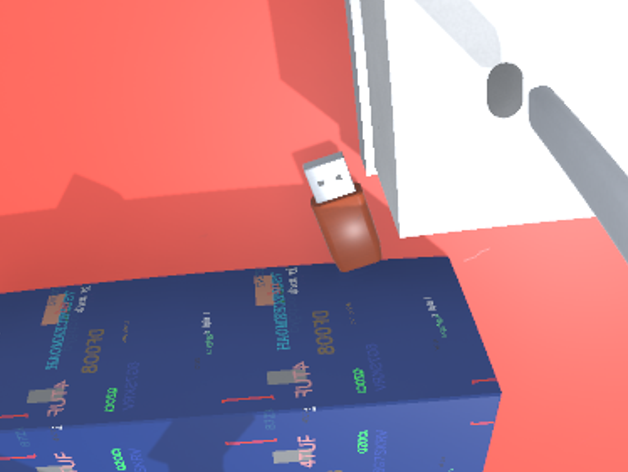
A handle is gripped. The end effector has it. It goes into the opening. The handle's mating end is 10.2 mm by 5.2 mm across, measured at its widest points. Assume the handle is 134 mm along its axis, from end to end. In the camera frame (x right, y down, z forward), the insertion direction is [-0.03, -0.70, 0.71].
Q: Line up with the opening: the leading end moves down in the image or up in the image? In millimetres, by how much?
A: down, 2.6 mm
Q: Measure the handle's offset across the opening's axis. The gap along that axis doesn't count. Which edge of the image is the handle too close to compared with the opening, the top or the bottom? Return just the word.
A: top
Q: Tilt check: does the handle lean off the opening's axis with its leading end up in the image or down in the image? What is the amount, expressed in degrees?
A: 0°
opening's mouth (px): (505, 90)
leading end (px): (535, 101)
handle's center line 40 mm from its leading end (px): (613, 198)
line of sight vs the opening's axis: 29°
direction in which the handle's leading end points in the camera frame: [-0.01, -0.70, 0.72]
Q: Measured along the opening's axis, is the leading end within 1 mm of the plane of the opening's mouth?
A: no
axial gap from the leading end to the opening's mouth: 11.3 mm
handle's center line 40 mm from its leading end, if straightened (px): (617, 201)
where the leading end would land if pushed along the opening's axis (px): (517, 80)
